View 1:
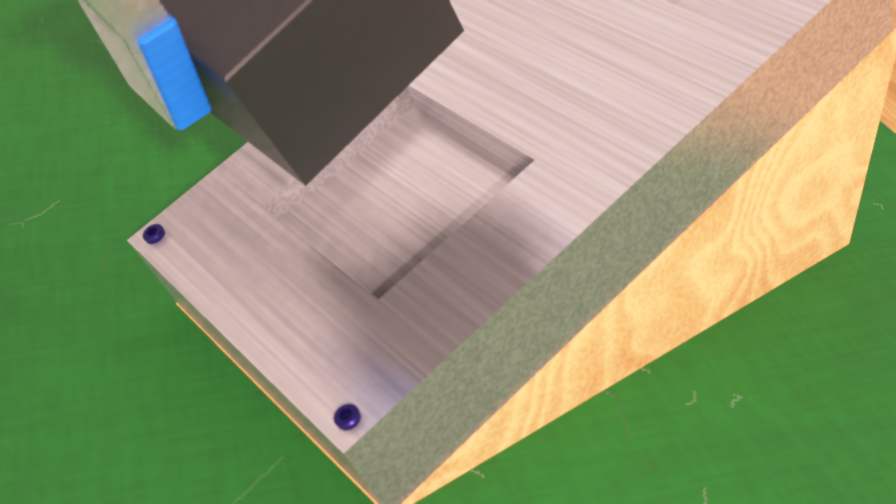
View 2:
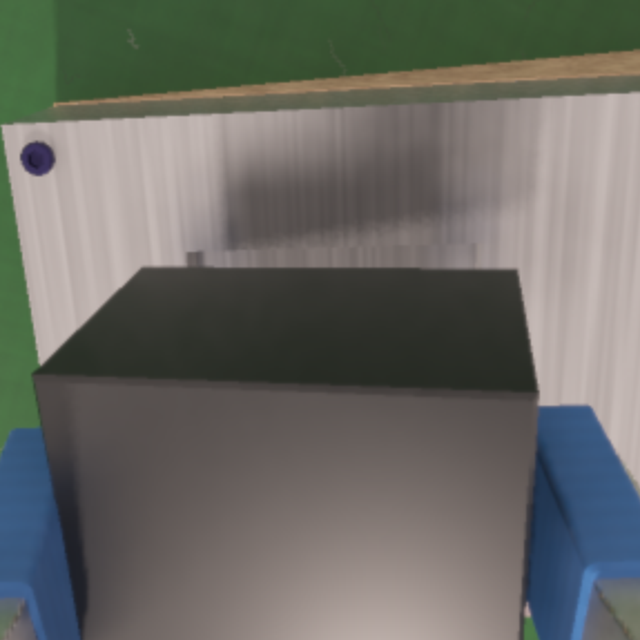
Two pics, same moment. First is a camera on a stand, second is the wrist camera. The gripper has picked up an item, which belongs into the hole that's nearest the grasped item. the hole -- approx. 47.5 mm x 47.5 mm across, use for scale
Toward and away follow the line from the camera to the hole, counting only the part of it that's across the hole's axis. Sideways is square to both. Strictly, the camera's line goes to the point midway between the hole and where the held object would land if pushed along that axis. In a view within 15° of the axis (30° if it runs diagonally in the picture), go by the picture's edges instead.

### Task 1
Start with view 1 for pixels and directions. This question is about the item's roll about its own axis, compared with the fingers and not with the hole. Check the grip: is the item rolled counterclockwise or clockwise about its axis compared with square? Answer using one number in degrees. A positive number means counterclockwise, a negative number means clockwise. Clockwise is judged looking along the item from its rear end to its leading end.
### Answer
0
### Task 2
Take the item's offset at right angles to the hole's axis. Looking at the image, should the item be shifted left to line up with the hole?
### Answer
No
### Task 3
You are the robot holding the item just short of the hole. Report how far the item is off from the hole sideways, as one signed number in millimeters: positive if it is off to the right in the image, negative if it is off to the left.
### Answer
-2.4 mm
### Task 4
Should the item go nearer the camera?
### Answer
Yes
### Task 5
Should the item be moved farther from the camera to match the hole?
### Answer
No
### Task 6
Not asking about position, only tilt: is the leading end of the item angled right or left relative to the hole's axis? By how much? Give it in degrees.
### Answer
5° right
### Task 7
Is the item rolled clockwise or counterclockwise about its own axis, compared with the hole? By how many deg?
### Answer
0°
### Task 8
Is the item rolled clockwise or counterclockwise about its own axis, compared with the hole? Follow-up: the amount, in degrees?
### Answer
0°
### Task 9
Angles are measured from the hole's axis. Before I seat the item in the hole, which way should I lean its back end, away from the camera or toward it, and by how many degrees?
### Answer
Away from the camera, by 4 degrees.
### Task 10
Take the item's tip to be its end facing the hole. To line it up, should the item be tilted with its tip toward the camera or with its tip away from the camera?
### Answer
Tilt it 4° with its tip toward the camera.
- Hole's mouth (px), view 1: [393, 183]
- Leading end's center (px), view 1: [322, 66]
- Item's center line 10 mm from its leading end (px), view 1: [301, 35]
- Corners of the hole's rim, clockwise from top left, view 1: [261, 205], [406, 83], [535, 159], [378, 299]
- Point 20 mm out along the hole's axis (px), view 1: [363, 122]
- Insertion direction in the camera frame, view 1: [0.30, 0.62, 0.73]
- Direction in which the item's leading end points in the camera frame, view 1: [0.35, 0.53, 0.77]
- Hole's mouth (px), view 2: [334, 382]
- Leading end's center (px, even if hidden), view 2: [327, 431]
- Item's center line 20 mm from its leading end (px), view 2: [302, 519]
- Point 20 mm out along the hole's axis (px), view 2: [330, 438]
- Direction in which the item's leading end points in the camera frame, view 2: [0.22, -0.39, 0.90]
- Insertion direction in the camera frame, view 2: [0.12, -0.36, 0.93]
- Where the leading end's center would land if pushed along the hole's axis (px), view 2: [335, 340]
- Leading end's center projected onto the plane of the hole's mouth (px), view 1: [374, 168]
